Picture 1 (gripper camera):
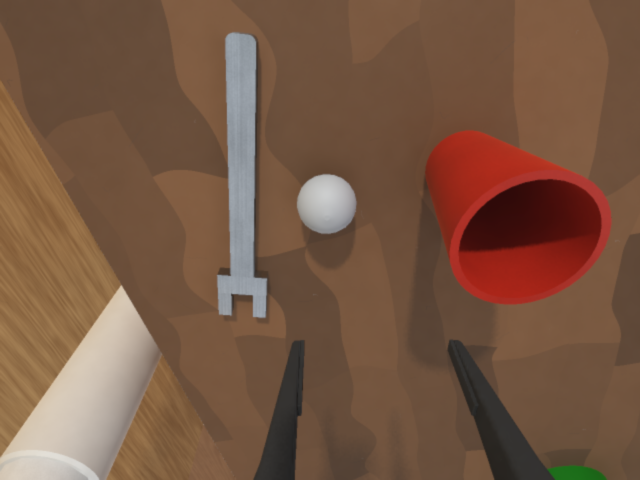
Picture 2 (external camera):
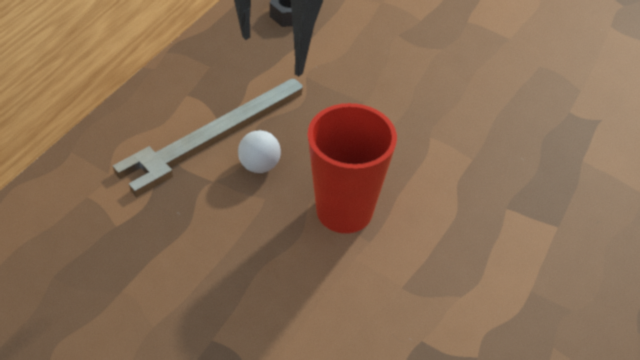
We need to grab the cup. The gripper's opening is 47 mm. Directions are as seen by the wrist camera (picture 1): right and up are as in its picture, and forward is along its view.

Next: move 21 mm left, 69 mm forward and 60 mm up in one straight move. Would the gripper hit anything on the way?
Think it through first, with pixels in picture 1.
Path of the gripper's tip: [376, 344] to [314, 188]
Height above the table: 123 mm to 33 mm
Nothing is in the way.
Answer: No.
